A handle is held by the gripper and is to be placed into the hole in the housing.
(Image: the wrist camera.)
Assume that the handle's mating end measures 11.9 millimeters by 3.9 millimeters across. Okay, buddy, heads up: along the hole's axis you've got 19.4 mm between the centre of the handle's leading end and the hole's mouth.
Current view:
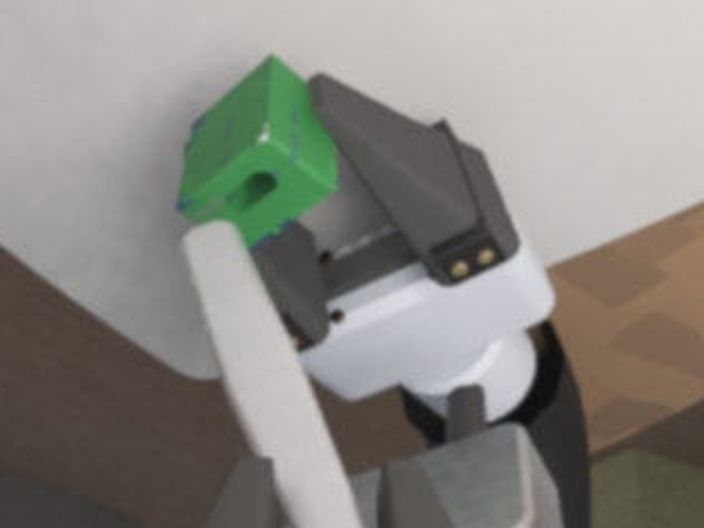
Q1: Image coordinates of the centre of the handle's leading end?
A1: (206, 229)
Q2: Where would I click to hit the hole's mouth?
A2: (250, 192)
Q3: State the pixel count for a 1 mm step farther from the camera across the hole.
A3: 3.3
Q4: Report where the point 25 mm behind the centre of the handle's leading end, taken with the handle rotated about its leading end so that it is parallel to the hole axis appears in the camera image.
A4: (194, 323)
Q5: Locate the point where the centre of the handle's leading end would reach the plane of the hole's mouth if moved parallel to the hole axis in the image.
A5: (214, 170)
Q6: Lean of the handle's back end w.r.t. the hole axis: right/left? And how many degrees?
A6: 13.1 degrees right
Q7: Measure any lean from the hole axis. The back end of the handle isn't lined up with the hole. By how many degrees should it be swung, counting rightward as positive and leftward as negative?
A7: -13.1°
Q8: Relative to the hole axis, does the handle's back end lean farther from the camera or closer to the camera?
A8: Closer
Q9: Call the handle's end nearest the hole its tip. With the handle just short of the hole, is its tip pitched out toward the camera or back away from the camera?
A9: Back away from the camera
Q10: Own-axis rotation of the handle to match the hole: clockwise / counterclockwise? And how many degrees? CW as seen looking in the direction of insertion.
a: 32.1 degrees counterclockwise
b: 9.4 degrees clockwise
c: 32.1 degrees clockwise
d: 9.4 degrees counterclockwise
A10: a
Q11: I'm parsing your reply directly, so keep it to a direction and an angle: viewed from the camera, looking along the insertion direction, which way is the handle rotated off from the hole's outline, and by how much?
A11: clockwise 32.1°
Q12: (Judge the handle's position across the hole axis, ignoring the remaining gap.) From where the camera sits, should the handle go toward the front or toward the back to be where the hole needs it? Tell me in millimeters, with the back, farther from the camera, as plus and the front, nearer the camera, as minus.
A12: +5 mm
